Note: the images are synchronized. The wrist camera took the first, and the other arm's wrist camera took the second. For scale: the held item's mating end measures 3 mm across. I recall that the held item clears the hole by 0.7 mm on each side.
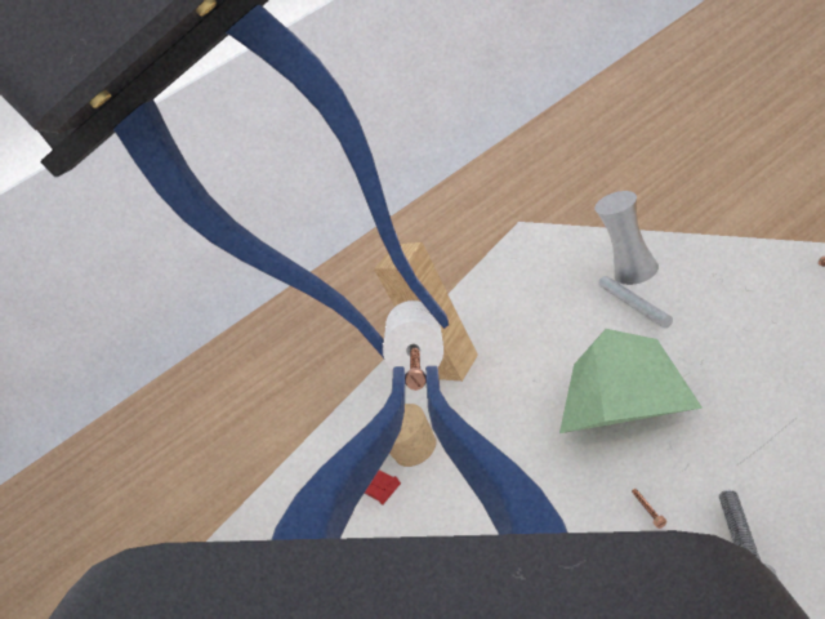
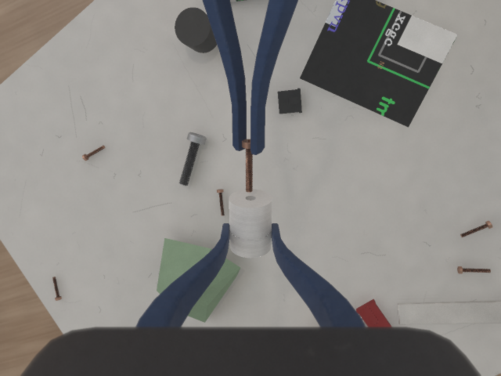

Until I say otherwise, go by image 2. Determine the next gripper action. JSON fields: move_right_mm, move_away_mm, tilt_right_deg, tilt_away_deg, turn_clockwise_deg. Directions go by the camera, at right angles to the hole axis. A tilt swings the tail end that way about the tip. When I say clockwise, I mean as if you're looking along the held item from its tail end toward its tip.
{"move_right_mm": 0.6, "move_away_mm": 0.0, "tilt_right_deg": 0, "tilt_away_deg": 0, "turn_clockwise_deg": 0}
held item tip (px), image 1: (415, 353)
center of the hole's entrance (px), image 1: (413, 350)
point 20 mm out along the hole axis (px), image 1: (413, 375)
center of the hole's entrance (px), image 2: (250, 198)
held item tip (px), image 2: (249, 191)
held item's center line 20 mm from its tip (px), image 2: (249, 145)
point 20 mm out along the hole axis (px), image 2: (250, 153)
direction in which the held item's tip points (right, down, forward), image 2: [0.00, 0.91, 0.42]
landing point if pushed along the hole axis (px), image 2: (249, 198)
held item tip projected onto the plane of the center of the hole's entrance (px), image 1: (414, 349)
